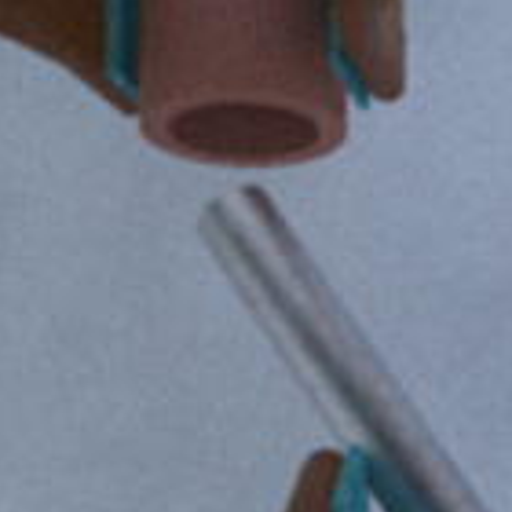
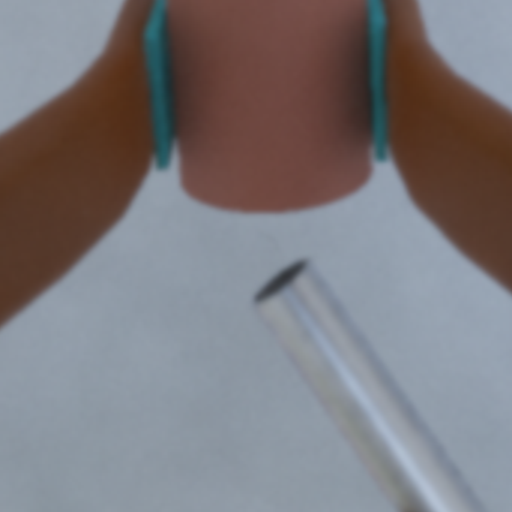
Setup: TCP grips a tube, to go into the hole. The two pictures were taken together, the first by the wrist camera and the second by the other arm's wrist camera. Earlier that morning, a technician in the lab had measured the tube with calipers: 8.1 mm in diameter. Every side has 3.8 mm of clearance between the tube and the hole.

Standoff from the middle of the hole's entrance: 10.5 mm
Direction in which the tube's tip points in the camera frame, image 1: [-0.56, -0.76, 0.33]
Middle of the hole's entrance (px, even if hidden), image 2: [276, 171]
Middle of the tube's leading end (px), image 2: [280, 280]
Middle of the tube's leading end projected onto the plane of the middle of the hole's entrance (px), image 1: [232, 114]
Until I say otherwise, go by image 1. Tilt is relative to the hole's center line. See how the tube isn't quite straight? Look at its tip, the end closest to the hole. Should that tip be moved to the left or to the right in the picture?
Right
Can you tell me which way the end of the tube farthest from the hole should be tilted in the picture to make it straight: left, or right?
Left
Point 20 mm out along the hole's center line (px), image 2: [285, 337]
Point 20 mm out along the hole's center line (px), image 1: [245, 316]
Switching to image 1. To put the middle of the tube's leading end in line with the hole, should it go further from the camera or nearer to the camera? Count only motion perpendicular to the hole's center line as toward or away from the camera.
Further
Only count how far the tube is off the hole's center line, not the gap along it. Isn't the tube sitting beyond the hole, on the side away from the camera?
No
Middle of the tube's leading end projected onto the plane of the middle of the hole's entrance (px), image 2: [275, 189]
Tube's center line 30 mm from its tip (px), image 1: [389, 443]
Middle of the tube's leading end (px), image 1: [232, 214]
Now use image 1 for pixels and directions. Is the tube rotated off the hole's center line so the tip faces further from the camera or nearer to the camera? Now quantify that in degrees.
Further, 19.2°
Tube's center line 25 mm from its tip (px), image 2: [413, 471]
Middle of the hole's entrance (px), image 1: [244, 132]
